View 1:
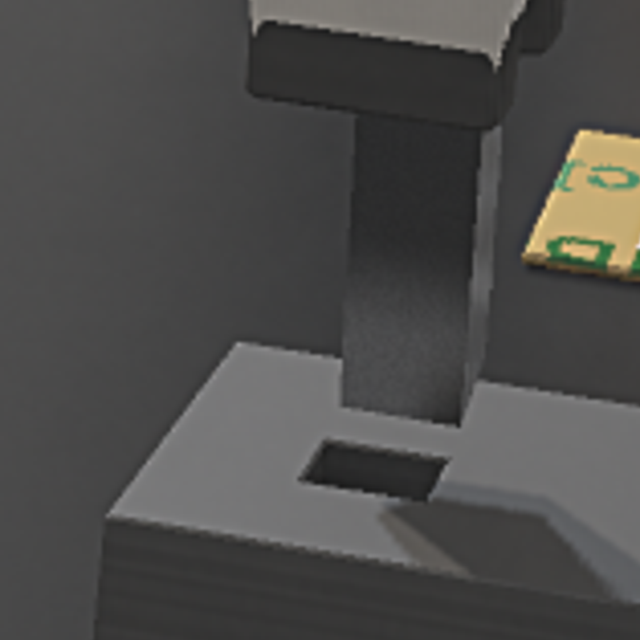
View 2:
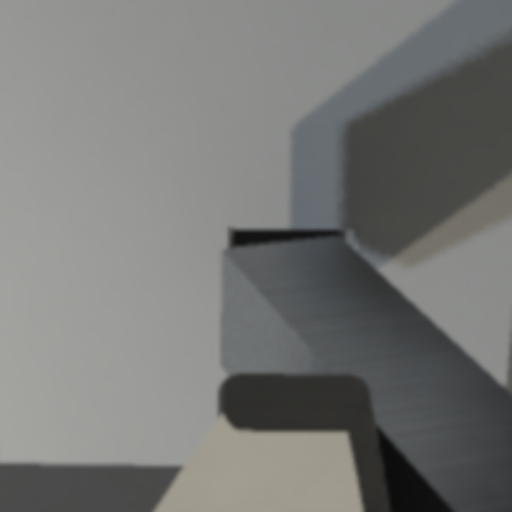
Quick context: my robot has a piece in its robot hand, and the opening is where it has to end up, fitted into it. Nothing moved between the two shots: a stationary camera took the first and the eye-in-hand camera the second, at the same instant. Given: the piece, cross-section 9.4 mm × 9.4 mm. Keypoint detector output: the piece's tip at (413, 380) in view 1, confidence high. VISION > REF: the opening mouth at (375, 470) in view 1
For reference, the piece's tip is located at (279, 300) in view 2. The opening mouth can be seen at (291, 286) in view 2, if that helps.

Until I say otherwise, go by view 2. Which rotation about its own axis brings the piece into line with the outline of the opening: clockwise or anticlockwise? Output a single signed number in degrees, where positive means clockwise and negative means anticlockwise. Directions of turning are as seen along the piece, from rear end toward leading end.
0.0
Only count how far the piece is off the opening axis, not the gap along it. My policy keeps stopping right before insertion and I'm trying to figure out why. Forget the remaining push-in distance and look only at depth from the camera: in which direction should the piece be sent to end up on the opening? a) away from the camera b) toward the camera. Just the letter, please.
a
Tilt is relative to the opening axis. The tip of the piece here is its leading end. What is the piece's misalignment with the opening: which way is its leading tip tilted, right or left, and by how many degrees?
Left, 18.6 degrees
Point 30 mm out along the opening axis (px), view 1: (417, 91)
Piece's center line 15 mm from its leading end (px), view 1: (423, 219)
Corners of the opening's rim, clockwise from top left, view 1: (327, 439), (447, 459), (425, 501), (301, 480)
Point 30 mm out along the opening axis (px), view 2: (307, 476)
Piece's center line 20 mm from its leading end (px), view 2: (385, 417)
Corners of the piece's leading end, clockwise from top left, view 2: (221, 249), (340, 235), (335, 349), (220, 365)
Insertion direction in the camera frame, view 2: [0.01, -0.44, 0.90]
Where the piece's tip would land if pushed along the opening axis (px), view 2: (277, 264)
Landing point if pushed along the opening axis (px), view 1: (403, 469)
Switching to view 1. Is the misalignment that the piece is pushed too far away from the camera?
Yes
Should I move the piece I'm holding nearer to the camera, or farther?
I should move it nearer.
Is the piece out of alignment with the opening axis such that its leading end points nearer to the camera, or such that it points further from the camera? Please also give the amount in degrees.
18.5° further
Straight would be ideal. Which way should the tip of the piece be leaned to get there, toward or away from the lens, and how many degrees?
Toward the lens, 18.5°
